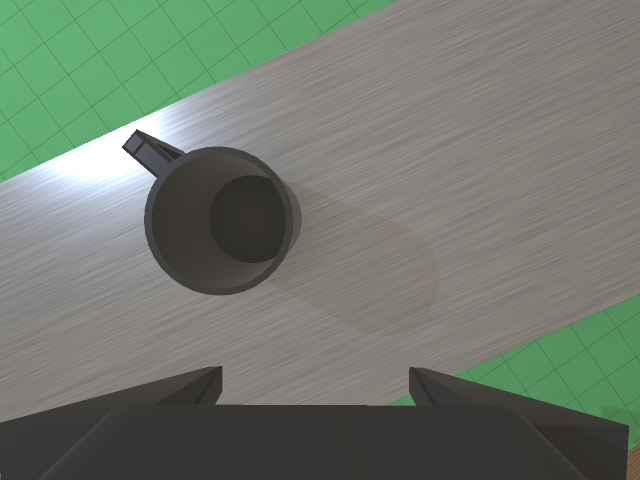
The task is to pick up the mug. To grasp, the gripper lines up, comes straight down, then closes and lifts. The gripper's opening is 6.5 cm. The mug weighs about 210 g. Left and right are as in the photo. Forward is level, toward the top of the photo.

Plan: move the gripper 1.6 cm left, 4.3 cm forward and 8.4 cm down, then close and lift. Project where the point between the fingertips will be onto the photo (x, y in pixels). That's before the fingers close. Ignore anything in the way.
(287, 240)

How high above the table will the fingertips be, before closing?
6.9 cm

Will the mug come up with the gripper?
Yes
